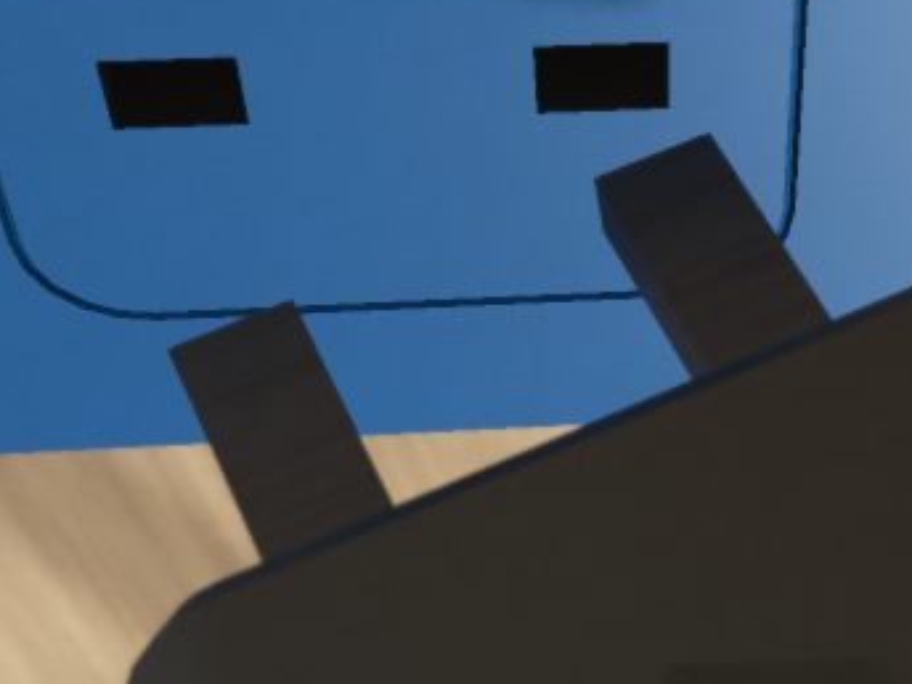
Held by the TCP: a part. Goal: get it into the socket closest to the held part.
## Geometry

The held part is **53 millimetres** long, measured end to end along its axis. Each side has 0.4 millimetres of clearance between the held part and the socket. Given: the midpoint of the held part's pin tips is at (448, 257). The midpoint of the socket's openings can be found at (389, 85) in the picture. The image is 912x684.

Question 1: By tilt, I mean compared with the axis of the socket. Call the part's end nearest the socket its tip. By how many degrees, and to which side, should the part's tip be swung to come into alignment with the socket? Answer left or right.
21 degrees, right
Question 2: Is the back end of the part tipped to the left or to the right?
right
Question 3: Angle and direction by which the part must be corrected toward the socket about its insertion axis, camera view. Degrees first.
6° clockwise
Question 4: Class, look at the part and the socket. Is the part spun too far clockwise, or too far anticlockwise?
anticlockwise
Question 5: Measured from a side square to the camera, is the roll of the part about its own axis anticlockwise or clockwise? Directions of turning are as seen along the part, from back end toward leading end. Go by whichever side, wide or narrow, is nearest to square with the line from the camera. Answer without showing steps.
Clockwise
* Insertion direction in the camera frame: [-0.10, -0.81, 0.58]
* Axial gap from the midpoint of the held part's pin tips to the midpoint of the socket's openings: 12.1 mm
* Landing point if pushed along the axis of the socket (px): (445, 86)
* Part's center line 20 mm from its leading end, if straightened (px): (454, 592)
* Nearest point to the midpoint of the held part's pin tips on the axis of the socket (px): (389, 257)
